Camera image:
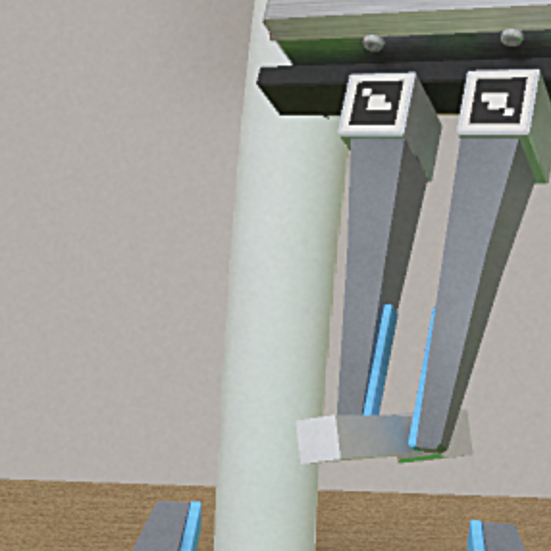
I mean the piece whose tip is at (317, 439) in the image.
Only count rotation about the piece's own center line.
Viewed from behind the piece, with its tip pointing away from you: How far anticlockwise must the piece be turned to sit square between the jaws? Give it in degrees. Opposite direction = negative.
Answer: 13

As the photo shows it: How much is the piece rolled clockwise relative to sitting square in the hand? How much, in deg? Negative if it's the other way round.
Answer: -13

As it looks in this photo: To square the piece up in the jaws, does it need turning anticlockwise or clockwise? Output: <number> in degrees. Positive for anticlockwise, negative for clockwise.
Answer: -13

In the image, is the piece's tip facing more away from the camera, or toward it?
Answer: Toward

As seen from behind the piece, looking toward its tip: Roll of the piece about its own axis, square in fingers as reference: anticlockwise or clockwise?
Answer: Clockwise
